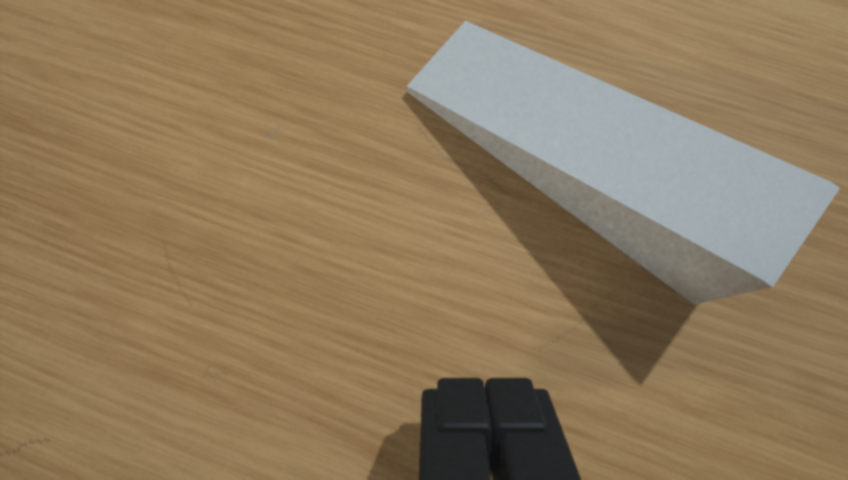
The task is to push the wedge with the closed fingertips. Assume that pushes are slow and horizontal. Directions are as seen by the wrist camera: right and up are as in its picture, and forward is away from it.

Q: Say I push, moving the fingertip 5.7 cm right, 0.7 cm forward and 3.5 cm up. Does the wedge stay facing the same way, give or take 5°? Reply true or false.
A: false
